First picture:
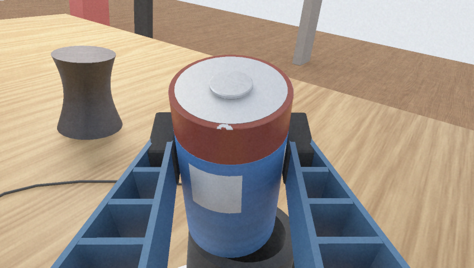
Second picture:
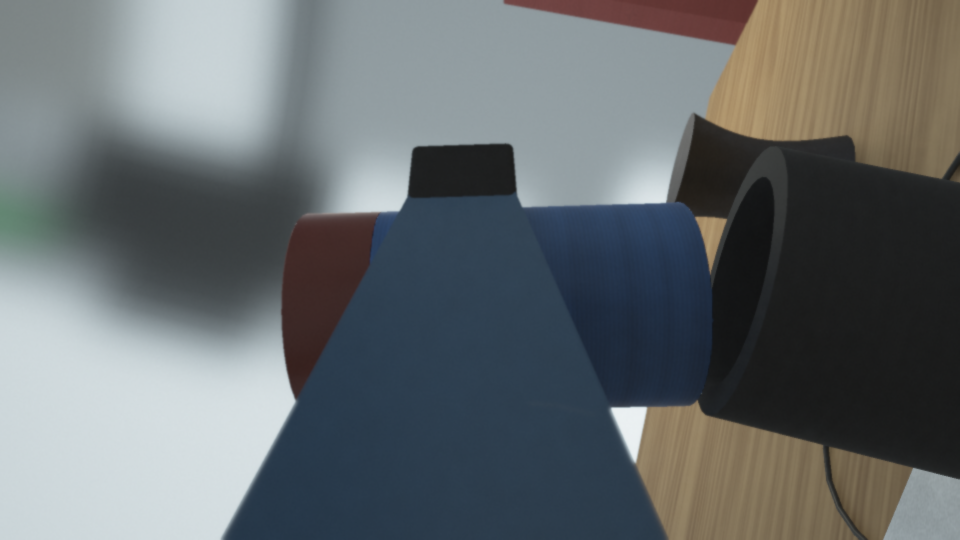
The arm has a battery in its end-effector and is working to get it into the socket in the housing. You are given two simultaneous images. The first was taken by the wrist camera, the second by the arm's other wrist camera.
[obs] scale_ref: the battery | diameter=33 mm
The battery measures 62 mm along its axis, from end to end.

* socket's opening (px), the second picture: (734, 281)
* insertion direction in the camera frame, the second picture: [0.96, 0.23, -0.14]
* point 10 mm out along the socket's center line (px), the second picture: (671, 267)
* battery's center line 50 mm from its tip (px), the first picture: (231, 118)
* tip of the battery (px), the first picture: (231, 217)
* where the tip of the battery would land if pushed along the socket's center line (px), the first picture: (229, 231)
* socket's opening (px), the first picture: (243, 228)
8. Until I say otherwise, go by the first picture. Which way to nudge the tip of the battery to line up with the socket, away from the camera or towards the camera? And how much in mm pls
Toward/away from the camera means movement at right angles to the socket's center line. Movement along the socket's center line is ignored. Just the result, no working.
away, 2.4 mm
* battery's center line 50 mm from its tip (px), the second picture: (376, 312)
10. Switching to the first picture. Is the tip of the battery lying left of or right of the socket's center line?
left
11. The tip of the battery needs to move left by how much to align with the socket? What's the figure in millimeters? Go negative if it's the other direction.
-5.4
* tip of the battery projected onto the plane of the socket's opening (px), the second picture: (723, 313)
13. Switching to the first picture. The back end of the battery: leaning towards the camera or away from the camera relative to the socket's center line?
towards
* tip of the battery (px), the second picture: (681, 303)
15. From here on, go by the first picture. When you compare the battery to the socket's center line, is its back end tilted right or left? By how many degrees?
left, 4°
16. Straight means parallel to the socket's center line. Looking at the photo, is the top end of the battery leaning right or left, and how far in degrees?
Left, 4°
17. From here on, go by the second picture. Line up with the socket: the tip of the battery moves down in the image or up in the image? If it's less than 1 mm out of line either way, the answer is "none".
up
